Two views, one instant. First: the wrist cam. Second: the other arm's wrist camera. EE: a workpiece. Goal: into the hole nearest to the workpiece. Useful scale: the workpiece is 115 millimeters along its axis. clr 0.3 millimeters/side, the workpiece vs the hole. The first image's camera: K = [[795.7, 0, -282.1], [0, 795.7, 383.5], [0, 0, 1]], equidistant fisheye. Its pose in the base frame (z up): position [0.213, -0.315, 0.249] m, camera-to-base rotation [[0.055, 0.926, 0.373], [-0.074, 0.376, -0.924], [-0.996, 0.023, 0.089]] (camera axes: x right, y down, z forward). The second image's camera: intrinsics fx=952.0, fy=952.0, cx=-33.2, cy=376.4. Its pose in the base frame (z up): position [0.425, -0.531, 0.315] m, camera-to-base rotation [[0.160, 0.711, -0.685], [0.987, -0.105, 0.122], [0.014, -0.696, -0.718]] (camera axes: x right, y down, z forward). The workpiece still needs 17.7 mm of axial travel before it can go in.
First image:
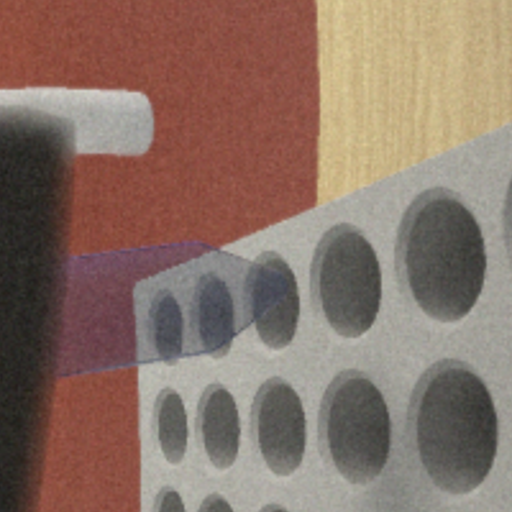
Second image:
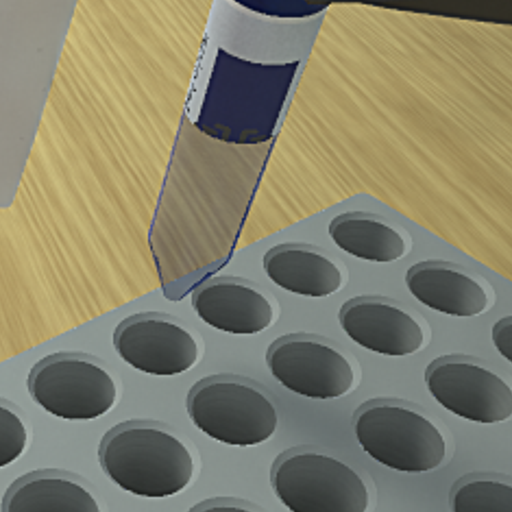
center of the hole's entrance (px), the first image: (343, 285)
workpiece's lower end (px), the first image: (280, 285)
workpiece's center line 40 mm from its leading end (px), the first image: (101, 311)
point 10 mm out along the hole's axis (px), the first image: (307, 283)
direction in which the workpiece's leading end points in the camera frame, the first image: [0.98, -0.15, -0.12]
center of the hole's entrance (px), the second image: (158, 342)
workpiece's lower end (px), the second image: (173, 293)
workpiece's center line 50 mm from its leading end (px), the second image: (224, 140)
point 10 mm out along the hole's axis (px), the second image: (164, 315)
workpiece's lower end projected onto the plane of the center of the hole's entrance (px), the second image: (162, 342)
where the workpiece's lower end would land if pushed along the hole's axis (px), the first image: (346, 287)
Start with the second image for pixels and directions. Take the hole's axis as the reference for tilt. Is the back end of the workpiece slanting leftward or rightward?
It slants rightward.
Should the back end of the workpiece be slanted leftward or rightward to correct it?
It should be slanted leftward.
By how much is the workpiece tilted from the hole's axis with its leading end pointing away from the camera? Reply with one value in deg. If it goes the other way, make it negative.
6
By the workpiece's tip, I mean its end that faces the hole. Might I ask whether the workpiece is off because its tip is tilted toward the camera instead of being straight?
No
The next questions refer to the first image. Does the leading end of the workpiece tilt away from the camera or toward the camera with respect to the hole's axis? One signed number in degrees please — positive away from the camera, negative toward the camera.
-1
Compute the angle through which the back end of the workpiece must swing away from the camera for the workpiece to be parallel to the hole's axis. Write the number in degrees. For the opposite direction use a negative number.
-1
